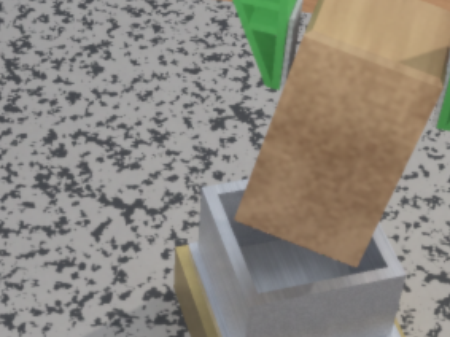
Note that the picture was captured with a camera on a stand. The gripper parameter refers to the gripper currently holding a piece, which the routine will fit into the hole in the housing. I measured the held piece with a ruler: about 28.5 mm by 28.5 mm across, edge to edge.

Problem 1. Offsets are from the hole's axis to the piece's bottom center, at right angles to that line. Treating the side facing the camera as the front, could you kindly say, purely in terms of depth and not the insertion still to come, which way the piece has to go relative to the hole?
Toward the back
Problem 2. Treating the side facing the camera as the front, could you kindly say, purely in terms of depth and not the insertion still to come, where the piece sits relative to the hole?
In front of it
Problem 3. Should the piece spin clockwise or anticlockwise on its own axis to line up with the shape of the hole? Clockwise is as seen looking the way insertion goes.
Anticlockwise
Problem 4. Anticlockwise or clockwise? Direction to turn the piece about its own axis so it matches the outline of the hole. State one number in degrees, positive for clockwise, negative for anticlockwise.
-33
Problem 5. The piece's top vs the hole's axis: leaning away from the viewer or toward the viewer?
Away
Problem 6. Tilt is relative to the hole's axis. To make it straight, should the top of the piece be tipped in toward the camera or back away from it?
It should be tipped 7 degrees in toward the camera.
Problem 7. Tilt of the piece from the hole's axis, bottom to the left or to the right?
Left
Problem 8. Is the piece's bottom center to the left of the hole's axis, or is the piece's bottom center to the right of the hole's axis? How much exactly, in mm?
Right, 0.6 mm
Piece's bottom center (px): (306, 208)
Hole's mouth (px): (300, 229)
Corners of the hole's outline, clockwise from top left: (217, 194), (340, 172), (388, 267), (257, 293)
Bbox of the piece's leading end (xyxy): [238, 154, 370, 265]
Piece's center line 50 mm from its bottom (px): (383, 29)
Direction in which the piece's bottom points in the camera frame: [-0.25, 0.72, 0.64]
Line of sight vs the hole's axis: 42°
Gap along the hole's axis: 9.4 mm
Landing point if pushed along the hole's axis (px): (302, 235)
